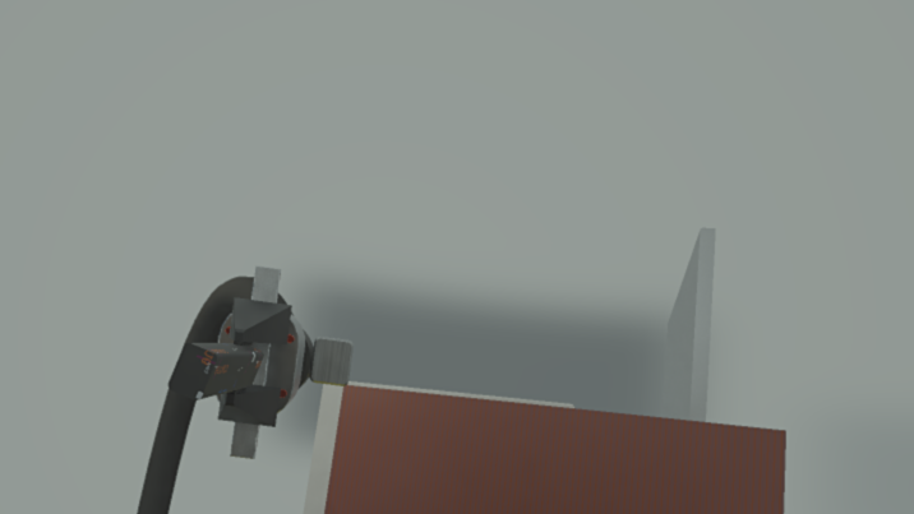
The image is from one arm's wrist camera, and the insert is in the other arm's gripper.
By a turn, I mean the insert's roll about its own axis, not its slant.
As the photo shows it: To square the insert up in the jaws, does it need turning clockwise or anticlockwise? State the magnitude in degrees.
15° anticlockwise
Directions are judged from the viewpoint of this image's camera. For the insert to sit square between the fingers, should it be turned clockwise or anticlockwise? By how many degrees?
15° anticlockwise
